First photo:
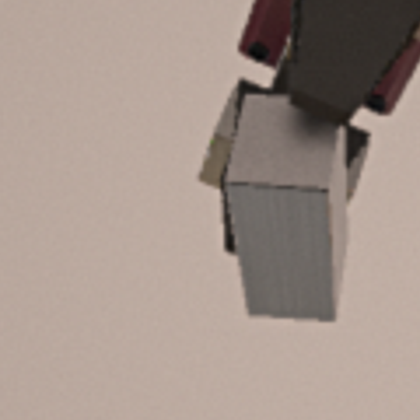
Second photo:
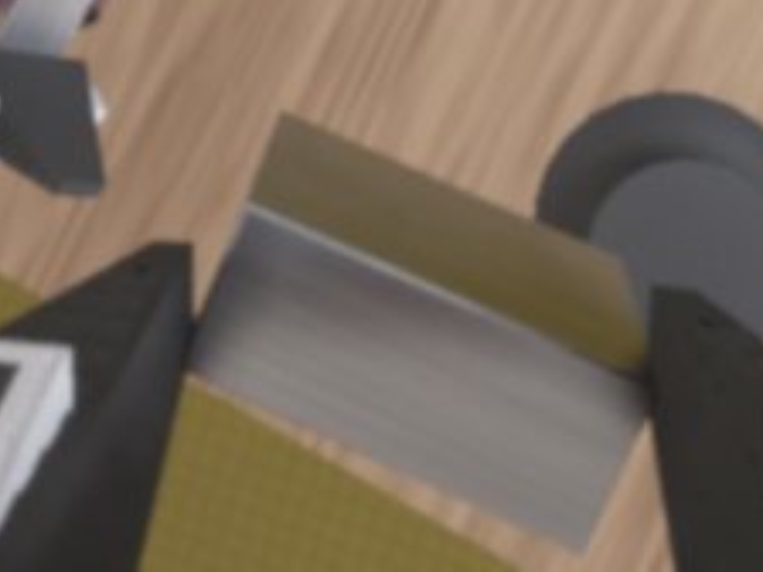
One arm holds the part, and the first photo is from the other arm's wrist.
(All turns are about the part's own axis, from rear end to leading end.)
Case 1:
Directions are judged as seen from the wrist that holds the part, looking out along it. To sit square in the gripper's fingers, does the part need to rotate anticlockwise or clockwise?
anticlockwise
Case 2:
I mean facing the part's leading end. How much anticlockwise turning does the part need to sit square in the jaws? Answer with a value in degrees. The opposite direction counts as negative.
-20
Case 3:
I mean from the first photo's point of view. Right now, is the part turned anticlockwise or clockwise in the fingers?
anticlockwise
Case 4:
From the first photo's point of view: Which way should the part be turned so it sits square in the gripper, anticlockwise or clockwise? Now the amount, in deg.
clockwise, 20°
